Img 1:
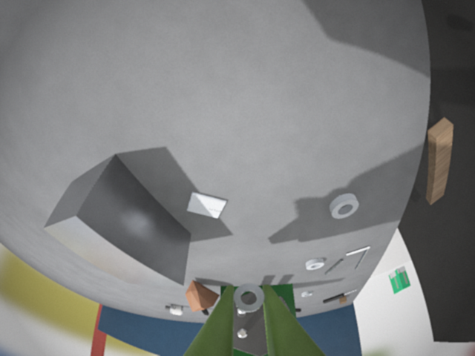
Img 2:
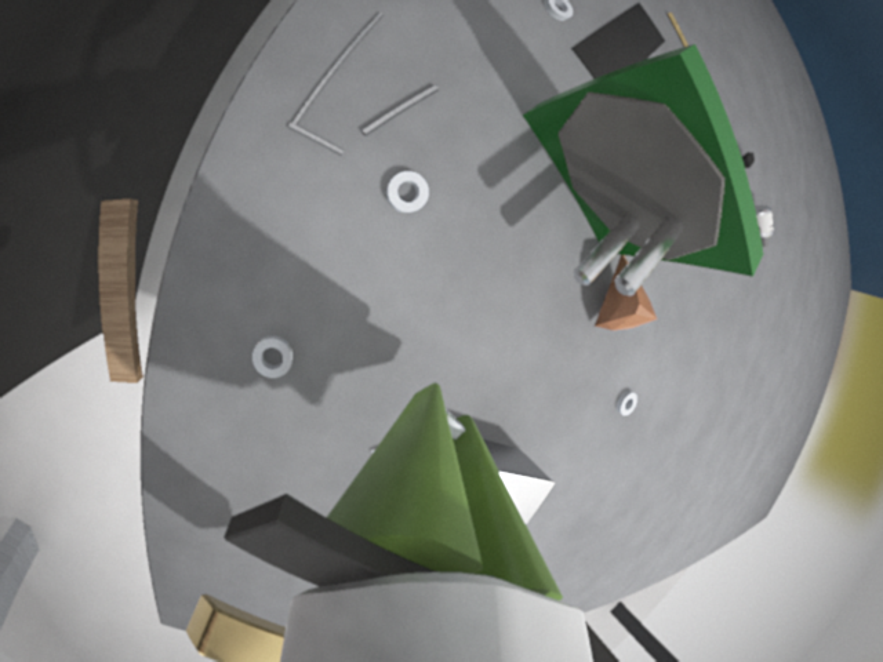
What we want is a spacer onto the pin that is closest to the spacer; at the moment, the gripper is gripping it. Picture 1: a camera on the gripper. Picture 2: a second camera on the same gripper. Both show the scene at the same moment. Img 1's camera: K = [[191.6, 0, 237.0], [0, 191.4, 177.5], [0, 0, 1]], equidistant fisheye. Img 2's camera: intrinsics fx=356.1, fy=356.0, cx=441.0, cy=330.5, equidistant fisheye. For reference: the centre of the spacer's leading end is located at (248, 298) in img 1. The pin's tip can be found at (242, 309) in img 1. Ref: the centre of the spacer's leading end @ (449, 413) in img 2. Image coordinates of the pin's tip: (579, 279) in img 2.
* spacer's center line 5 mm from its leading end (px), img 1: (249, 297)
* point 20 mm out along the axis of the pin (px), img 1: (242, 306)
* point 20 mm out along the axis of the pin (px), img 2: (550, 310)
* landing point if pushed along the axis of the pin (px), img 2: (583, 277)
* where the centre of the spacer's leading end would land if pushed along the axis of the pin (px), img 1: (244, 312)
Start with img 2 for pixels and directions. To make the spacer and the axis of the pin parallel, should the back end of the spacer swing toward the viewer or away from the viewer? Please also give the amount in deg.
0 degrees
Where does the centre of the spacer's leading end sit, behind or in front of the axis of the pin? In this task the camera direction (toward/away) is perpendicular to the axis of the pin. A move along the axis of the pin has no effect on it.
in front
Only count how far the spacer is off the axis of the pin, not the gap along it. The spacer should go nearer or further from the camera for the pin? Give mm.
Further, 4.3 mm.
